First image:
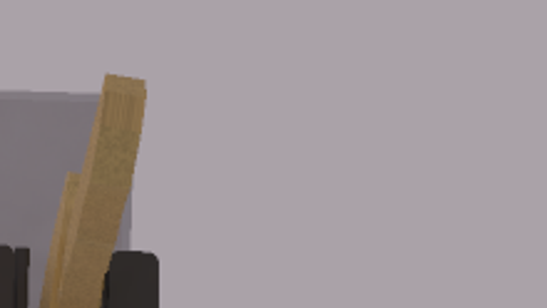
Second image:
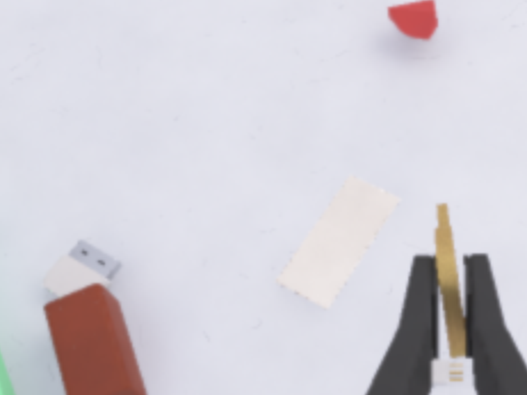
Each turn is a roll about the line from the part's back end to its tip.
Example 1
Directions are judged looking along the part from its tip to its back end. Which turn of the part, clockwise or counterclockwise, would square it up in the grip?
counterclockwise
